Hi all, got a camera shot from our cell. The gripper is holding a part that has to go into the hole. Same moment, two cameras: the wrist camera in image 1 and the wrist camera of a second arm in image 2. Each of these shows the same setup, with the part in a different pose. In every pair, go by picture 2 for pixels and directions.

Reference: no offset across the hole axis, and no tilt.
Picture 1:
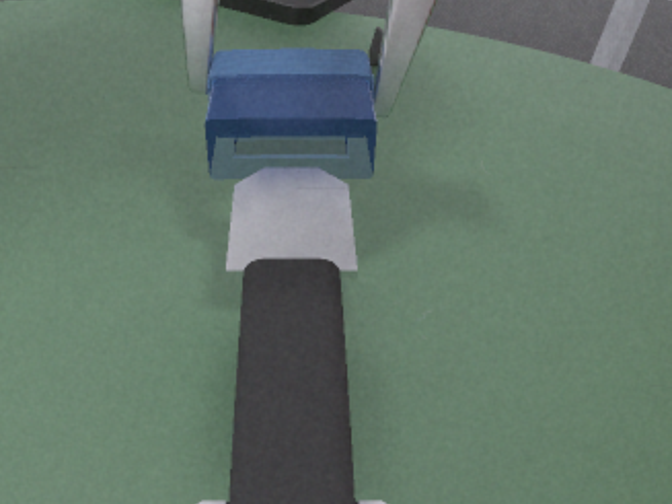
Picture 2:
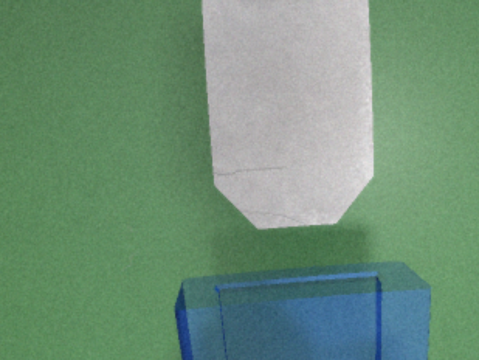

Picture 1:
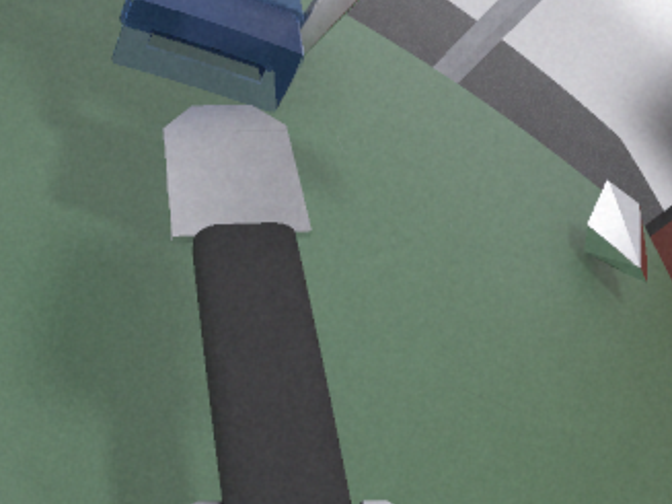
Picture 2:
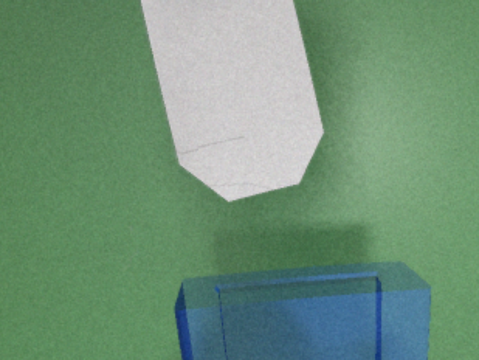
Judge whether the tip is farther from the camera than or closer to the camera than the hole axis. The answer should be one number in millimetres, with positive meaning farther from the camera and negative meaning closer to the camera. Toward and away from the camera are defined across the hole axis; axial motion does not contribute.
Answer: +2.8
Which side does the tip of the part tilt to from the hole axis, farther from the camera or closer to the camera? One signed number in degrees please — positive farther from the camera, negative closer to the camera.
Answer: -4
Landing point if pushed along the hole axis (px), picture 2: (269, 278)
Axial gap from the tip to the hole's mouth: 15.5 mm

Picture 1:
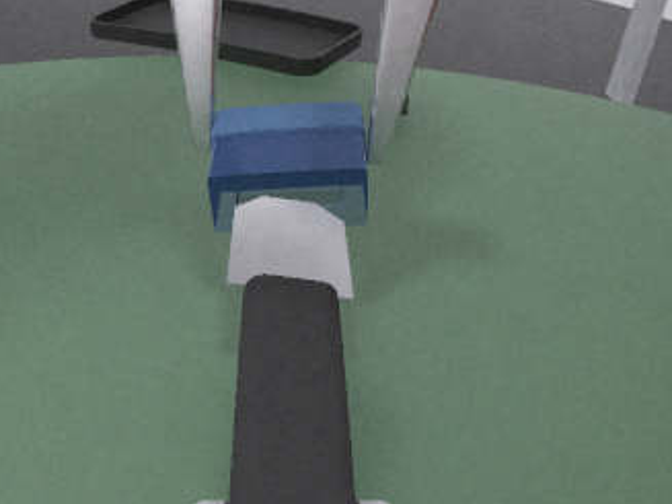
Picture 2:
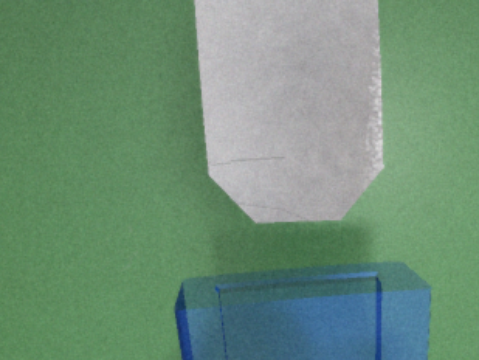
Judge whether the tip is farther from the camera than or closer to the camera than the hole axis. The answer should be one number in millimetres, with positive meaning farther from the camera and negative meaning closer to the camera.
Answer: -7.0
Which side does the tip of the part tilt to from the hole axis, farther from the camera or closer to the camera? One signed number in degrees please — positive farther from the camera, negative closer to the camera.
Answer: +2
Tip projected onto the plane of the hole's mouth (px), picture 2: (301, 294)
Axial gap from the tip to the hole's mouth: 12.0 mm
